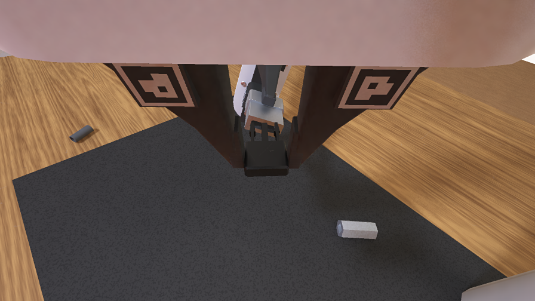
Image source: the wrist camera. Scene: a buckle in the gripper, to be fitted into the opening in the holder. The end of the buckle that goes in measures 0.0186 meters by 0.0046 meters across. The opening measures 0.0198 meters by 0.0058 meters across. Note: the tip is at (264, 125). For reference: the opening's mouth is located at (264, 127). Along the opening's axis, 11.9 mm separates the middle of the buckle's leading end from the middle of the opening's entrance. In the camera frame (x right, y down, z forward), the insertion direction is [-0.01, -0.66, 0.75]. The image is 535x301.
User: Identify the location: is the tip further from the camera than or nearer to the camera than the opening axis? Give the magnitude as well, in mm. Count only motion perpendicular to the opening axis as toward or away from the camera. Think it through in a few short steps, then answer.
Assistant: Tip at (264, 125), opening at (264, 127)
Gap along the axis ≈ 11.9 mm
Pushed straight in, it lands at (264, 115)
Its miss has a component of 11.8 px nearer to the camera
Scale that way ≈ 1.23 px/mm
Offset = 11.8 / 1.23 = 9.6 mm
Answer: 9.6 mm nearer
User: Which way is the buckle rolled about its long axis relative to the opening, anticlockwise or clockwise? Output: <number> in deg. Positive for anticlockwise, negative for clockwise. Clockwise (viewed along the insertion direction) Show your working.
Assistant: Across its tip, its midline runs from (251, 125) to (277, 125)
Matched to the opening, that would run from (251, 121) to (276, 128)
So it's rolled about 19° anticlockwise
Answer: 19
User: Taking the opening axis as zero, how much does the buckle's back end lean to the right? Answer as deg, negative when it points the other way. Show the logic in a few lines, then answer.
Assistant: Tip at (264, 125)
30 mm back along its center line: (266, 158)
If it were straight, that would be at (263, 156)
The difference has a component of 2.1 px to the right
At about 1.87 px/mm, that's 2.1 / 1.87 = 1.1 mm
Its back end leans asin(1.1 / 30) = 2° that way, so its tip points to the left
Answer: 2
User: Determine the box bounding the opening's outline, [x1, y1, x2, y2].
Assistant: [250, 120, 277, 133]
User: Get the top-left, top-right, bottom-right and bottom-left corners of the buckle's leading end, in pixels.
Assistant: (250, 122), (277, 122), (277, 127), (251, 128)
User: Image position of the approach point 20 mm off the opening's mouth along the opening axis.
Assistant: (263, 144)
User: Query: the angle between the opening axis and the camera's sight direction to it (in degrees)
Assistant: 34
